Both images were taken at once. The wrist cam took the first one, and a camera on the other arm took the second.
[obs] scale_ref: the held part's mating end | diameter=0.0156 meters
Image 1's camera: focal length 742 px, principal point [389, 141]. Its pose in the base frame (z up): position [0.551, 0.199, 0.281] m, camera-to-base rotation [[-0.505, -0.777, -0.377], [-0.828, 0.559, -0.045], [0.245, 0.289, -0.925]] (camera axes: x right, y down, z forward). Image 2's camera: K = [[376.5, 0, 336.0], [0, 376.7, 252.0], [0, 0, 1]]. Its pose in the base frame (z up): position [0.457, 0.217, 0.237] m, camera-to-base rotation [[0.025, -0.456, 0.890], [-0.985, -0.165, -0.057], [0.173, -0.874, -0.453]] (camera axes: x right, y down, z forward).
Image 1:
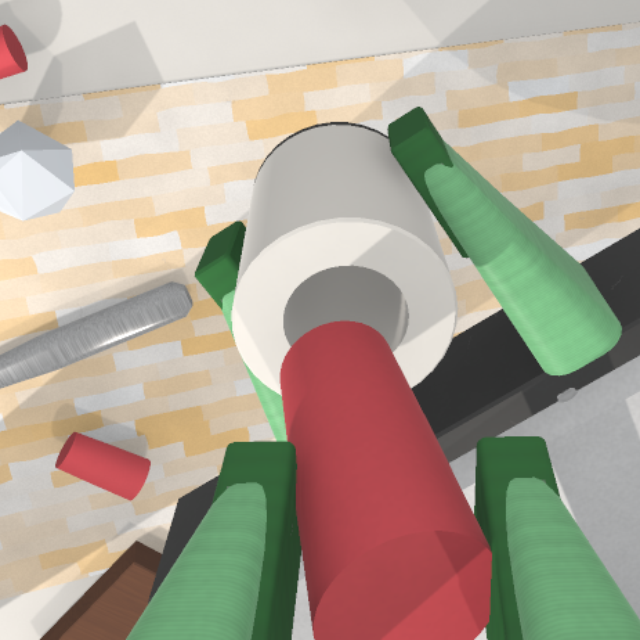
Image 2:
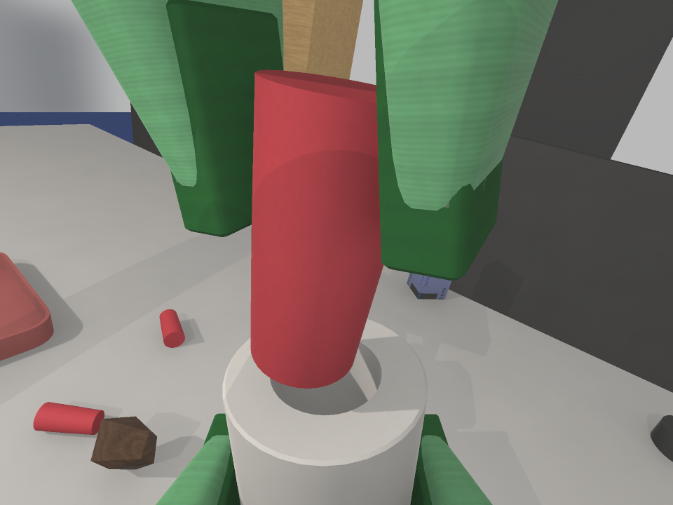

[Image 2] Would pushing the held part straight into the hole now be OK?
Not yet. Tilt the held part's tail end 8 deg left and 4 deg to the far side, pivoting on its leading end. Shift the held part 3.1 mm right and 1.7 mm to the far side. Then guide it straight in.
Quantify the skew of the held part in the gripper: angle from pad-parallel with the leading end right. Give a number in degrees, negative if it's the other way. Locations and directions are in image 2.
-14
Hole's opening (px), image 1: [346, 320]
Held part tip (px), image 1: [337, 370]
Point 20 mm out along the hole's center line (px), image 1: [354, 431]
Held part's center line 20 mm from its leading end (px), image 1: [374, 491]
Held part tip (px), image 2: [303, 346]
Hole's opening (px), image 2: [325, 369]
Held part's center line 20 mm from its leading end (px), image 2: [324, 212]
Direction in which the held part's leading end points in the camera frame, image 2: [-0.16, 0.86, 0.49]
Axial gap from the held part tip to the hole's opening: 5.9 mm
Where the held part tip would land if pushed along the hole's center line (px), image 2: [305, 378]
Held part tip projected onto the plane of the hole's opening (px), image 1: [335, 341]
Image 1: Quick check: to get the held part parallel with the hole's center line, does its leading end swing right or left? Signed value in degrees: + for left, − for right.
-9
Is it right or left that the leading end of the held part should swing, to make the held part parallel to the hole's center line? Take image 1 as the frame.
Right
